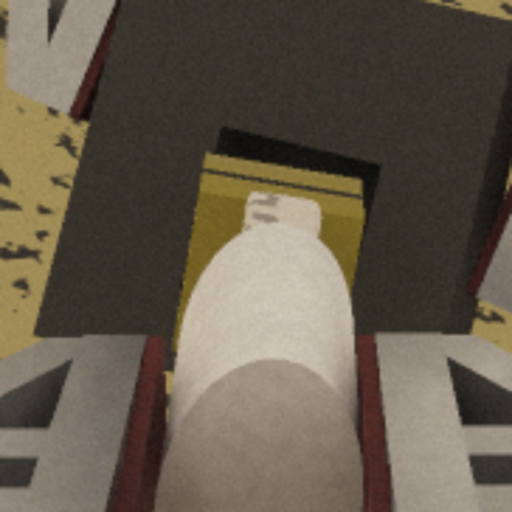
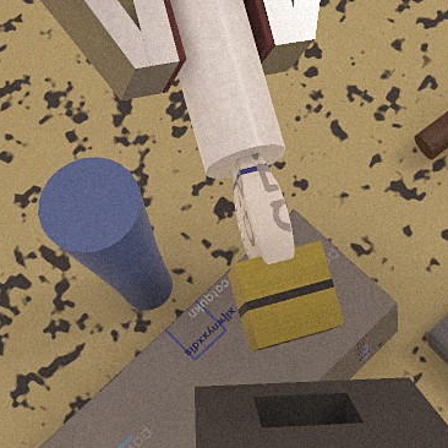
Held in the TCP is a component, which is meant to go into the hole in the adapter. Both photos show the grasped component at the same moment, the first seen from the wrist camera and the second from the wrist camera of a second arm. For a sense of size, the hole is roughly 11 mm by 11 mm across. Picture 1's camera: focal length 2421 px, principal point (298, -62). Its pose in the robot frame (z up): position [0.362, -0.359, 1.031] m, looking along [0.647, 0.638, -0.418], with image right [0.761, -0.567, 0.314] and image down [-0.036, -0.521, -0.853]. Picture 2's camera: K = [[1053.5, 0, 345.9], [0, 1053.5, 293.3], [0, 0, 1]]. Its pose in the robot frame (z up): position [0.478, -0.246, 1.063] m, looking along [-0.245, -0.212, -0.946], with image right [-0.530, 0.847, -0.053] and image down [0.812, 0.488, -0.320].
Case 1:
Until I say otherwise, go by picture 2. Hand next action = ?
Tilt the component's rear end 16 degrees to the right and 15 degrees nearer to the camera, pivoting on its tip. Twist it 3 degrees clockwise, as seen from its rear end. Move the component 1.1 mm to the right and 0.9 mm nearer to the camera. Then slide it straight in.
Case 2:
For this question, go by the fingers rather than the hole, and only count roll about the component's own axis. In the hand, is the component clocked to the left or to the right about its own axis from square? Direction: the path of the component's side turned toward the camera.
Left
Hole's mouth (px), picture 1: (280, 227)
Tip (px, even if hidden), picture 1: (269, 239)
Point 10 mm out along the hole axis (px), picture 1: (251, 216)
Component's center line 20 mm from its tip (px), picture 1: (265, 344)
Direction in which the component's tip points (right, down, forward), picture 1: [0.00, -0.16, 0.99]
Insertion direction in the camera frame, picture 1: [0.17, 0.18, 0.97]
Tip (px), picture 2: (296, 339)
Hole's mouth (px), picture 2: (306, 409)
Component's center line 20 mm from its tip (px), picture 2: (247, 166)
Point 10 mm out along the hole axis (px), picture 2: (306, 322)
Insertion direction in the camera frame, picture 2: [-0.01, 0.98, 0.21]
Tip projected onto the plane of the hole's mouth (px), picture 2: (296, 406)
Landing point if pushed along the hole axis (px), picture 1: (291, 246)
